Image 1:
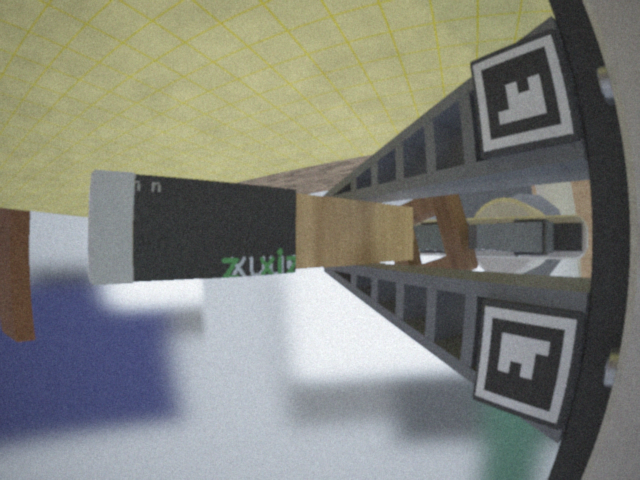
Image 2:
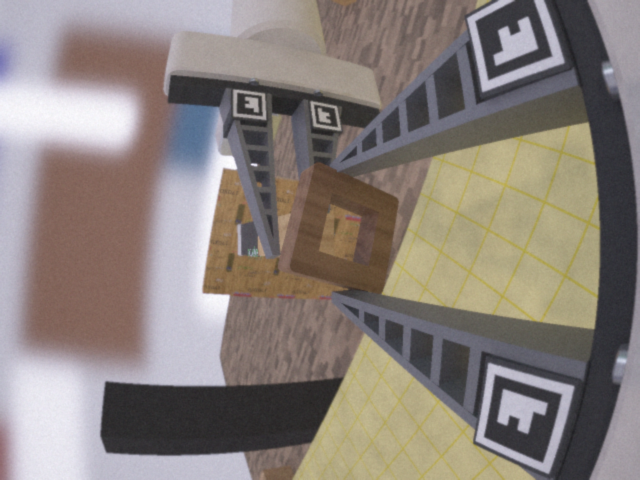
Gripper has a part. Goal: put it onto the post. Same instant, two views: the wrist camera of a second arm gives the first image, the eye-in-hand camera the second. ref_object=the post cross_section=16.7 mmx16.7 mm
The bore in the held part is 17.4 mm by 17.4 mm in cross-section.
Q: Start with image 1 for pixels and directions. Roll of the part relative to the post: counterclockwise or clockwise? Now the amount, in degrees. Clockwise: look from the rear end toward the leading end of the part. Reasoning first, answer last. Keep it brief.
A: Across its leading end, its midline runs from (410, 199) to (431, 281)
Matched to the post, that would run from (420, 197) to (421, 281)
So it's rolled about 17° clockwise
Answer: clockwise, 17°
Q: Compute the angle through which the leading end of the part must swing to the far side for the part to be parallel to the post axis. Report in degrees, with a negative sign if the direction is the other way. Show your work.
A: Leading end at (421, 239)
10 mm back along its center line: (435, 239)
If it were straight, that would be at (434, 239)
The difference has a component of 1.2 px to the near side
At about 2.14 px/mm, that's 1.2 / 2.14 = 0.6 mm
Its rear end leans asin(0.6 / 10) = 3° that way, so its leading end points to the far side
Answer: -3
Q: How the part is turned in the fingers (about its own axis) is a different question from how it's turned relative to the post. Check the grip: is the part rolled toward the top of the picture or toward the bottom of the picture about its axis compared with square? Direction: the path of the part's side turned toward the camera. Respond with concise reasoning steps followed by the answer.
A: Across its leading end, its midline runs from (410, 199) to (431, 281)
Square in the fingers, that would run from (420, 197) to (421, 281)
So it's rolled about 17° toward the top of the picture
Answer: up
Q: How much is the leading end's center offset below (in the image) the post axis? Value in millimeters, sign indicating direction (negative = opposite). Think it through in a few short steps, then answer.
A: Leading end at (421, 239), post at (392, 233)
Gap along the axis ≈ 18.5 mm
Pushed straight on, it lands at (392, 239)
Its miss has a component of 6.1 px toward the bottom of the picture
Scale that way ≈ 3.0 px/mm
Offset = 6.1 / 3.0 = 2.0 mm
Answer: 2.0
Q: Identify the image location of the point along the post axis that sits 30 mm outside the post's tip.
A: (435, 234)
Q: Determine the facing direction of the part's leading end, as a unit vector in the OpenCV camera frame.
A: [-0.79, 0.00, -0.61]
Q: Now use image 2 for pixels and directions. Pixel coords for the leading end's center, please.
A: (334, 233)
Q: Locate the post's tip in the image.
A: (314, 235)
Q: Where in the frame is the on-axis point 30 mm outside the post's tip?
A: (360, 232)
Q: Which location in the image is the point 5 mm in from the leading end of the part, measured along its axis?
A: (342, 231)
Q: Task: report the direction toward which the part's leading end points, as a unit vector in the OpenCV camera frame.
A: [-0.46, 0.10, 0.88]
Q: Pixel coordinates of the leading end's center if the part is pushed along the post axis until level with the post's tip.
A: (309, 235)
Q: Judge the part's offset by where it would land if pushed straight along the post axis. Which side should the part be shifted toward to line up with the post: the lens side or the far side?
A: the far side
